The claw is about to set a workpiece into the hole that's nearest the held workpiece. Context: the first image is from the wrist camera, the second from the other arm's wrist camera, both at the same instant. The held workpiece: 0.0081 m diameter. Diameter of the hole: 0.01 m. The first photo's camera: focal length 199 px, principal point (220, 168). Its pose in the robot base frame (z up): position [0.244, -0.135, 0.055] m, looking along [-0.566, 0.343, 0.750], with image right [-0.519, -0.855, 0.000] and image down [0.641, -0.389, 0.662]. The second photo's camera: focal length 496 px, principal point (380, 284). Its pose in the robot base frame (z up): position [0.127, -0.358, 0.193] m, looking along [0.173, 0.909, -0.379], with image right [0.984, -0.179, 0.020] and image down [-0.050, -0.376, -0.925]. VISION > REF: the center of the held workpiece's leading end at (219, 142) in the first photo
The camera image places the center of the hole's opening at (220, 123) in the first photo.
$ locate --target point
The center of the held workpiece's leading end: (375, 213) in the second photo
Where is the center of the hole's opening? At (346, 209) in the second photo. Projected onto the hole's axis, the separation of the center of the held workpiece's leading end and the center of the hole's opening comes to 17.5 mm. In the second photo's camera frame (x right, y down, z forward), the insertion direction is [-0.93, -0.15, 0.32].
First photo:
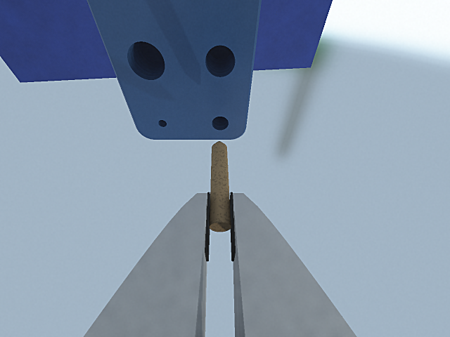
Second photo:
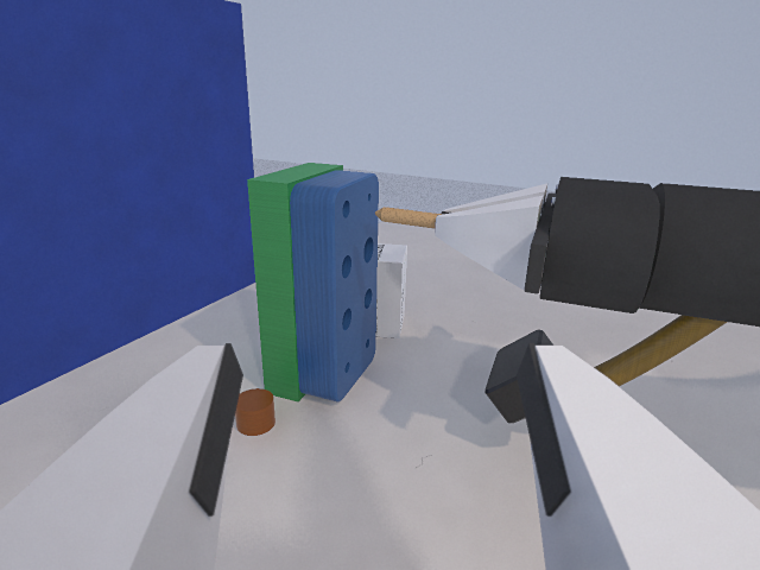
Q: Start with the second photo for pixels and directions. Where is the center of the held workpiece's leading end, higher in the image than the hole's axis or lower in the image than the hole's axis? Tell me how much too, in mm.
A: 0.3 mm lower
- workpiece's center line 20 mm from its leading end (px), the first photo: (219, 169)
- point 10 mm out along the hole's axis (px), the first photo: (220, 134)
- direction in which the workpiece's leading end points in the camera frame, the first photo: [-0.01, -0.74, 0.67]
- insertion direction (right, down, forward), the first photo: [0.00, -0.75, 0.66]
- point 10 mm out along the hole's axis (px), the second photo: (362, 211)
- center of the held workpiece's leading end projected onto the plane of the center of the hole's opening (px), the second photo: (346, 209)
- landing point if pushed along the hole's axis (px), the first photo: (219, 122)
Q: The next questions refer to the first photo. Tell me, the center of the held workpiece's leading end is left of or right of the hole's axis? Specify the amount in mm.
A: 0.5 mm left
